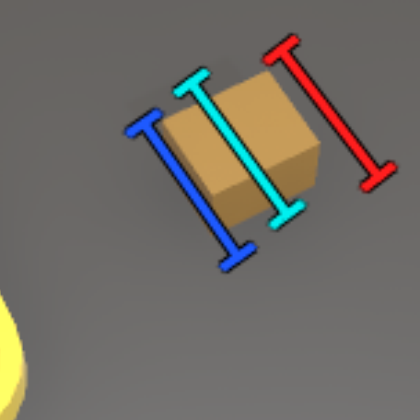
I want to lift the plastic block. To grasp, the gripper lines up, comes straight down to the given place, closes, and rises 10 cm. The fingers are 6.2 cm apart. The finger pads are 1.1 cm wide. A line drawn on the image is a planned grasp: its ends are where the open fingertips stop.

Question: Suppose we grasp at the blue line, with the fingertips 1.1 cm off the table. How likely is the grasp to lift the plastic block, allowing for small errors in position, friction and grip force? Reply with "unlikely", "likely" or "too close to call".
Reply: likely
